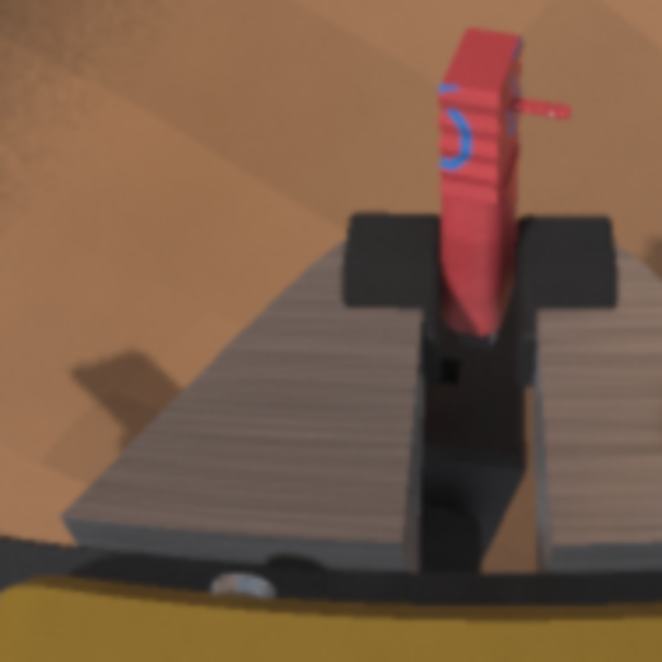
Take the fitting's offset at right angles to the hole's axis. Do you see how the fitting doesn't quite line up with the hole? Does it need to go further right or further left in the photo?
It needs to go further left.
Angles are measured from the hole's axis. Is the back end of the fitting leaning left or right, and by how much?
Left, 11°
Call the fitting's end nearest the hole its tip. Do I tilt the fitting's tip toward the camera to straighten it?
Yes.
